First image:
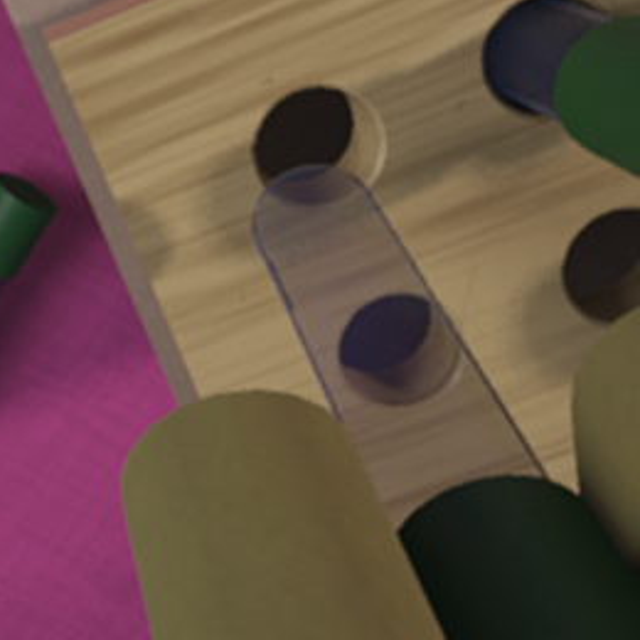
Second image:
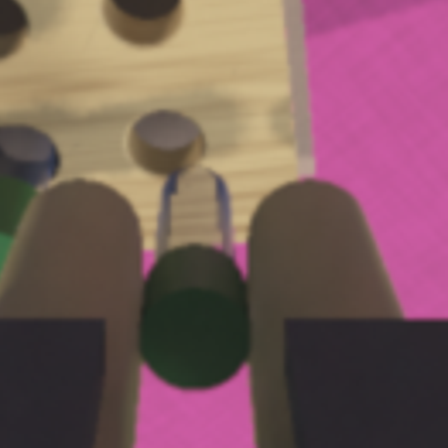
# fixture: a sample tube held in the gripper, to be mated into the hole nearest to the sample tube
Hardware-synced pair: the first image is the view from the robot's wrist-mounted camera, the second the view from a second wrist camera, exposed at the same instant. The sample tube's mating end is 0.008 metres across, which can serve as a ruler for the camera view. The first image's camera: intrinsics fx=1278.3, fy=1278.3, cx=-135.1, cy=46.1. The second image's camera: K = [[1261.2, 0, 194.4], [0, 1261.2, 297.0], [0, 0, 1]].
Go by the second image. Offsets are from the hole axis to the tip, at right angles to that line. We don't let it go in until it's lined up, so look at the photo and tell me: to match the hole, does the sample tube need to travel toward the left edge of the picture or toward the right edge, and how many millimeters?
Toward the left edge, 4.0 mm
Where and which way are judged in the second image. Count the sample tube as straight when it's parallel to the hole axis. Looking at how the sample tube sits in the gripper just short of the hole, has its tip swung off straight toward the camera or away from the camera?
Its tip has swung 16° away from the camera.
